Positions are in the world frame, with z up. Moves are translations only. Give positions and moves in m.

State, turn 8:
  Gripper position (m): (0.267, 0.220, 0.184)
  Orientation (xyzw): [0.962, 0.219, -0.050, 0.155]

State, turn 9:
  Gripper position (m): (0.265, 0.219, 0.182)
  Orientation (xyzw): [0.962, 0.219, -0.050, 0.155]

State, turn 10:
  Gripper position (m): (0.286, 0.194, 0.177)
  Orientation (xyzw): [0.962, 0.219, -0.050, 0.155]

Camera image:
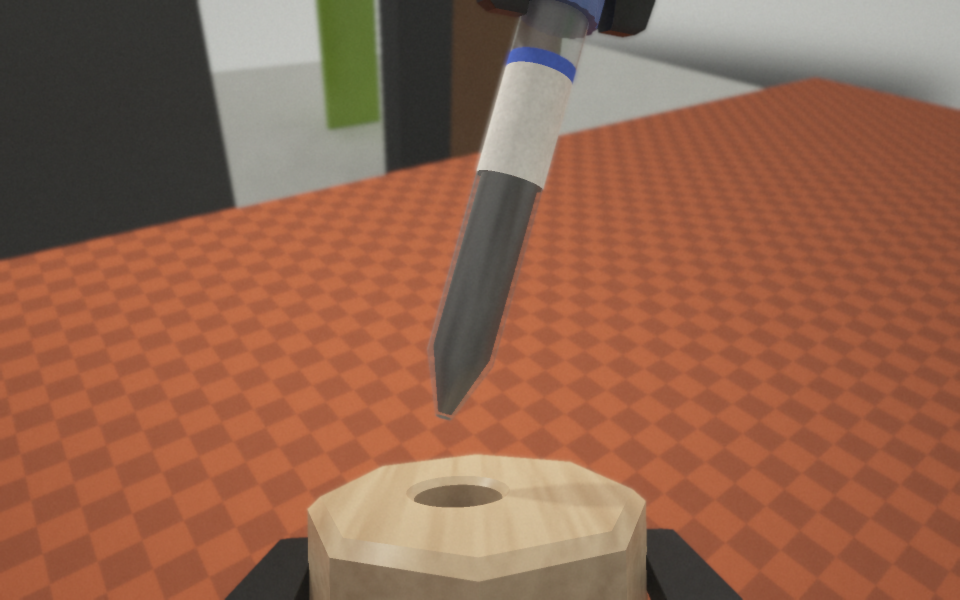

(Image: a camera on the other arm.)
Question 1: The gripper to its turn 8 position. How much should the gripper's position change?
(-0.019, 0.026, 0.007)

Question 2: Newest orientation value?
[0.962, 0.219, -0.050, 0.155]

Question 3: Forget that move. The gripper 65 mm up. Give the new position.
(0.286, 0.194, 0.242)
